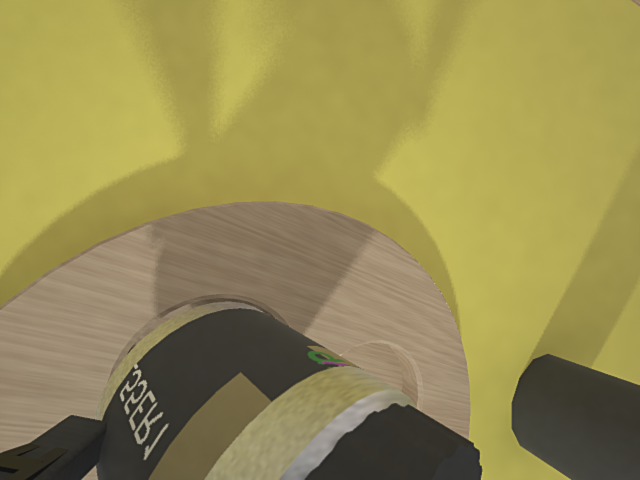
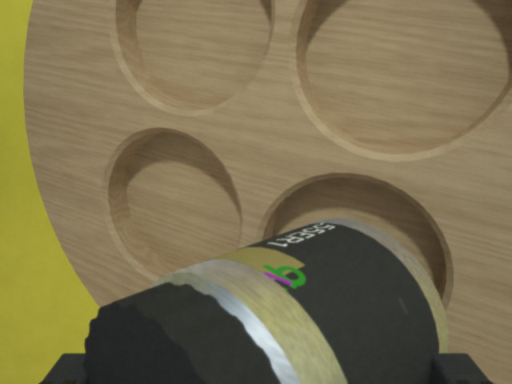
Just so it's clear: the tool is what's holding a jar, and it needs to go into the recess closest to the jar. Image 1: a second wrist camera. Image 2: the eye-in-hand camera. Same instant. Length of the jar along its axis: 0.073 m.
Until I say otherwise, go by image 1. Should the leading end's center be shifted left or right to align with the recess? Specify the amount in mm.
3.2 mm right
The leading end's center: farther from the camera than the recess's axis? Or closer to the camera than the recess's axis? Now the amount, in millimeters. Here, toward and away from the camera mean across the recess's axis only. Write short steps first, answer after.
Image 1: leading end at (206, 388), recess at (215, 385)
Image 2: leading end at (352, 308), recess at (344, 269)
Let g be the gap along the axis, d the offset away from image 1's camera, and s the offset to the right in image 1
s ≈ -3.2 mm
In image 1 it looks 0.1 mm out along the axis: 0.46 g + 0.89 d + 0.02 s = 0.1
In image 2 it looks 10.0 mm out along the axis: 0.44 g - 0.69 d + 0.57 s = 10.0
Solving: g = 15.0 mm, d = -7.6 mm
Answer: 7.6 mm closer
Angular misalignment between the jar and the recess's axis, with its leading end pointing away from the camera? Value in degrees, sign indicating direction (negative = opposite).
-9
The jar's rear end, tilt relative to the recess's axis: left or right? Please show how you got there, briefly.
Leading end at (206, 388)
30 mm back along its center line: (254, 449)
If it were straight, that would be at (213, 454)
The difference has a component of 43.1 px right
At about 4.62 px/mm, that's 43.1 / 4.62 = 9.3 mm
Its rear end leans asin(9.3 / 30) = 18° that way, so its leading end points left
Answer: right
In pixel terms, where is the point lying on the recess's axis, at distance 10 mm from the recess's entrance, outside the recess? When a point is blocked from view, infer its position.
(218, 399)
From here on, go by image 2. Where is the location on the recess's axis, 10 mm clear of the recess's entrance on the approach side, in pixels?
(338, 281)
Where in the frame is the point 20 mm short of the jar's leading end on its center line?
(316, 334)
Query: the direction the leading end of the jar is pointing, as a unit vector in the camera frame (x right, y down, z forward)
[0.68, -0.15, 0.72]
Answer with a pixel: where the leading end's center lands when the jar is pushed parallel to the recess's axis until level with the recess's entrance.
(359, 287)
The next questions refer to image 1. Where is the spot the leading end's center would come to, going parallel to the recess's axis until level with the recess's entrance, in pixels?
(203, 368)
